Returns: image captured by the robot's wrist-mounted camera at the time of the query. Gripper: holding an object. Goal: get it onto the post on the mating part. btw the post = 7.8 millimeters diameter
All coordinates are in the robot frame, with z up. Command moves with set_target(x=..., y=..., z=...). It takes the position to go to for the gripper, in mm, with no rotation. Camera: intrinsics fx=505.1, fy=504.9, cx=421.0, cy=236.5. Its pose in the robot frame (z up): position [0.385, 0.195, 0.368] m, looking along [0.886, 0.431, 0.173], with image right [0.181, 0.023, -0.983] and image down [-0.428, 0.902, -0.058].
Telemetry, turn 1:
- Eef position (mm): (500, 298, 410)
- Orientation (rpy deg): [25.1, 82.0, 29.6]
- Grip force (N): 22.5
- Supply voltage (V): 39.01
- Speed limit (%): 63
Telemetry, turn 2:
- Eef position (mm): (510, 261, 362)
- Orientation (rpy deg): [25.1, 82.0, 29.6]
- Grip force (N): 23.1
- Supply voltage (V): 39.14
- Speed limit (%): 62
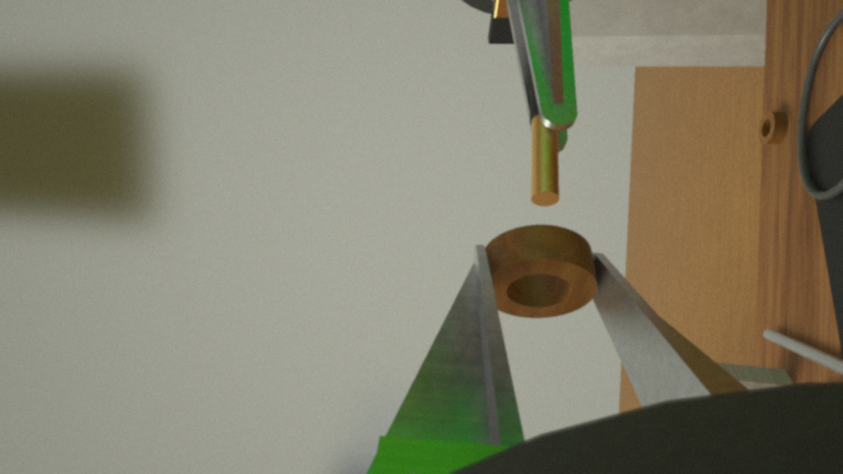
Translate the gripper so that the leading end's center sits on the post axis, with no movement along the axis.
set_target(x=509, y=260, z=360)
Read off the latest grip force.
23.1 N
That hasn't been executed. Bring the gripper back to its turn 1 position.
set_target(x=500, y=298, z=410)
